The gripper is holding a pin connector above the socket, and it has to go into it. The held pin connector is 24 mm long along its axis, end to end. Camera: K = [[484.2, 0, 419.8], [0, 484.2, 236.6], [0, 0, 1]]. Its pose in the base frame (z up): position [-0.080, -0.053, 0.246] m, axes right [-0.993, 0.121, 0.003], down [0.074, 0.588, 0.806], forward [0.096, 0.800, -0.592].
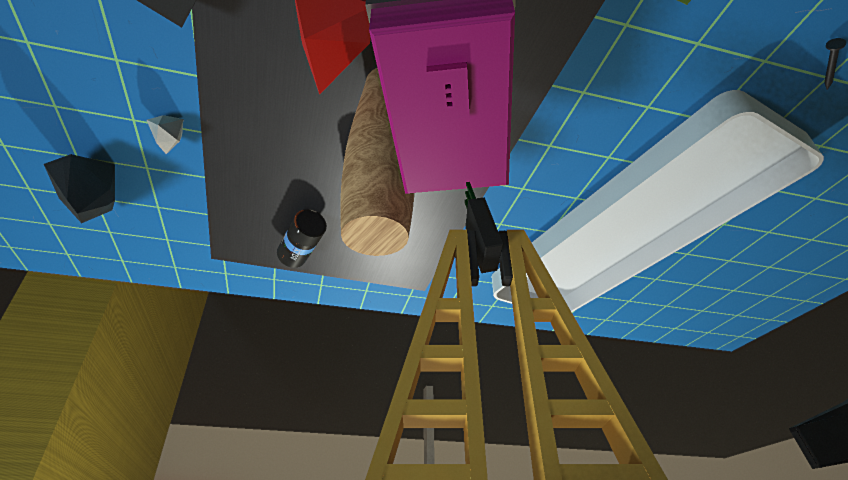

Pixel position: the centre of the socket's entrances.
(449, 95)
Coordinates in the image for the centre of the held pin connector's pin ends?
(466, 192)
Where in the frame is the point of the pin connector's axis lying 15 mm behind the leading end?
(481, 232)
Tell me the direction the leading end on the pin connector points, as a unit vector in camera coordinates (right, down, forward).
[-0.20, -0.77, 0.61]
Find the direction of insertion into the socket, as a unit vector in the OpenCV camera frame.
[0.00, -0.81, 0.59]
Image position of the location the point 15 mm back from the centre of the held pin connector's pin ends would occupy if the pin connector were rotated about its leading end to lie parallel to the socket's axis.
(470, 234)
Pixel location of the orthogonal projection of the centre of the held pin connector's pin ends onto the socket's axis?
(454, 185)
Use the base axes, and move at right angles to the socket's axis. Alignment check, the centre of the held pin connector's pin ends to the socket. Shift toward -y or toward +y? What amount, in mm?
3.4 mm -y
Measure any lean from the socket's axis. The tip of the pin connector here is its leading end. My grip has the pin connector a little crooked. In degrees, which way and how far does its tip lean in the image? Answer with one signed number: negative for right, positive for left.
12°
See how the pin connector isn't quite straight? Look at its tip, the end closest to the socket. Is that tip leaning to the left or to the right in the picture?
Left
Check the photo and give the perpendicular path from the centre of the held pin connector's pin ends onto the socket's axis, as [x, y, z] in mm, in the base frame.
[3.3, -3.4, 0.0]
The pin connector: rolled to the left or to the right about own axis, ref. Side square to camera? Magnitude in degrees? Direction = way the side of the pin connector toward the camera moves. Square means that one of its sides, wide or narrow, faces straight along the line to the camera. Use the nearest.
18° right
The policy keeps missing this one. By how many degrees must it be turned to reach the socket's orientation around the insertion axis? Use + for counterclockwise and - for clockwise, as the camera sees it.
7°
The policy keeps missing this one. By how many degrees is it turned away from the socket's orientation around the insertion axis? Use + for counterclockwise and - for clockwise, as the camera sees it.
-7°
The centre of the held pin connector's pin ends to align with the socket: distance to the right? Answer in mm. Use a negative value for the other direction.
-3.4
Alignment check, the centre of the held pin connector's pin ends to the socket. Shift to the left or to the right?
Left
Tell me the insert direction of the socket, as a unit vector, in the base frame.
[0.00, 0.00, -1.00]
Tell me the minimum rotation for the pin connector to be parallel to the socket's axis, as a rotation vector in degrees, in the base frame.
[-1, 12, 0]
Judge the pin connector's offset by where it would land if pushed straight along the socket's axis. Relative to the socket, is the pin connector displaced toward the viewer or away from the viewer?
Away from the viewer
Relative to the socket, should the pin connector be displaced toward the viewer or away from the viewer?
Toward the viewer
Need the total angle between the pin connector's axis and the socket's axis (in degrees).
12
